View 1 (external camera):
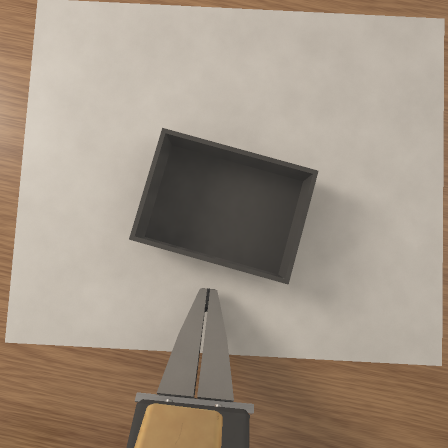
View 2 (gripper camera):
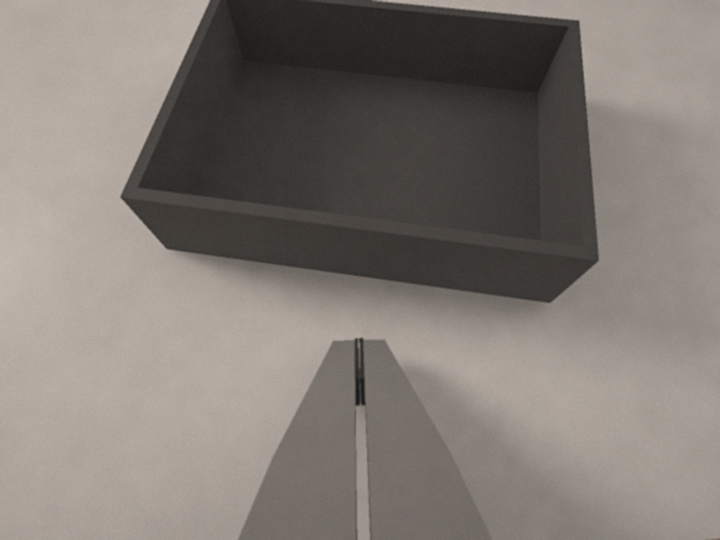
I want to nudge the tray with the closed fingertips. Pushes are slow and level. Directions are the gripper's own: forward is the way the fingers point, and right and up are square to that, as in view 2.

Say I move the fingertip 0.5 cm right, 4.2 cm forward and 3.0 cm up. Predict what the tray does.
It slides along with almost no turn.
